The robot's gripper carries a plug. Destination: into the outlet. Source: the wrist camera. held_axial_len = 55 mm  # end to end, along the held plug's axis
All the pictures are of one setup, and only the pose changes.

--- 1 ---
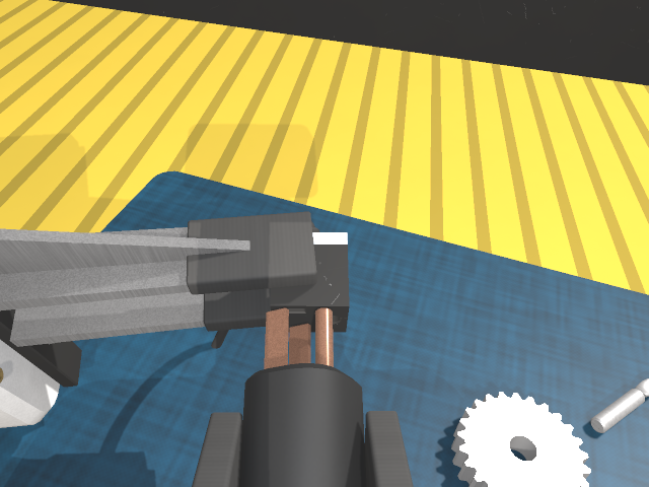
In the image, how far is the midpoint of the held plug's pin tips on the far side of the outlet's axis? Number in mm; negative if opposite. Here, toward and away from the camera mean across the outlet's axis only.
-5.9
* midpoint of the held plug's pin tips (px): [305, 314]

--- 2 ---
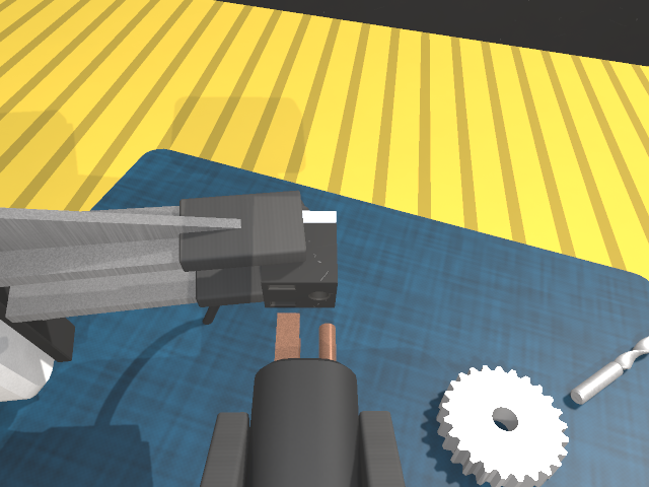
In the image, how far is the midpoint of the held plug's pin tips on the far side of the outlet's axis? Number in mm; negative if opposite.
0.4
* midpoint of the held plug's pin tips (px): [307, 326]

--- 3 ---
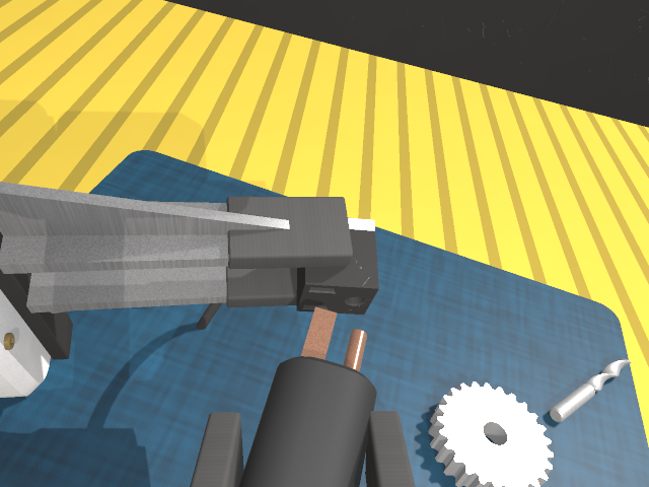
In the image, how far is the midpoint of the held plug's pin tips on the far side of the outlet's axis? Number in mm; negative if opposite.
-3.9
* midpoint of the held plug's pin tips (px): [339, 326]

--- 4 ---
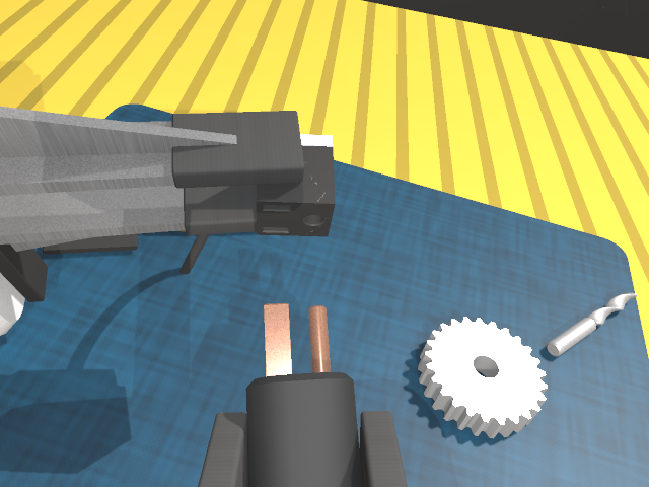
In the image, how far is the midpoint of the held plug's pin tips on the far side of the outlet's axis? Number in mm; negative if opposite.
0.0
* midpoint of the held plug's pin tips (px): [295, 308]

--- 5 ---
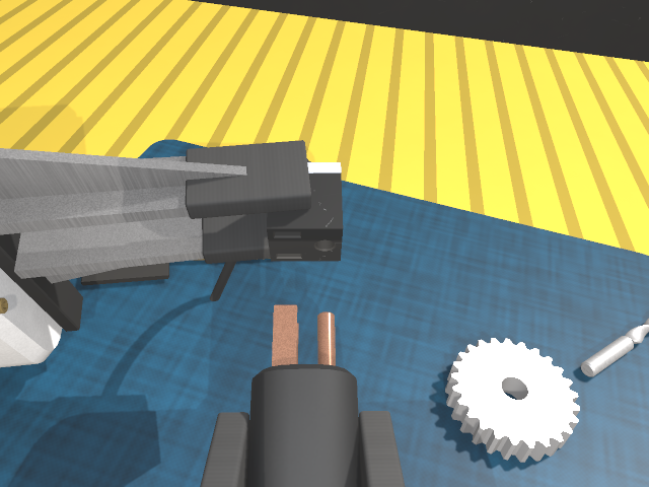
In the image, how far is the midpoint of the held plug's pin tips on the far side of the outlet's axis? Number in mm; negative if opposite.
0.0
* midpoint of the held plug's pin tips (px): [305, 314]

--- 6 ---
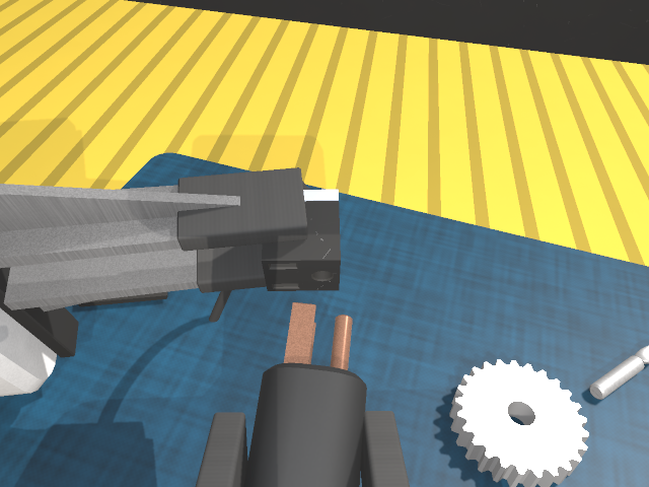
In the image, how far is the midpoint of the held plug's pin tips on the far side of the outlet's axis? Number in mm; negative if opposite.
0.3
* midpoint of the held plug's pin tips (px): [323, 315]
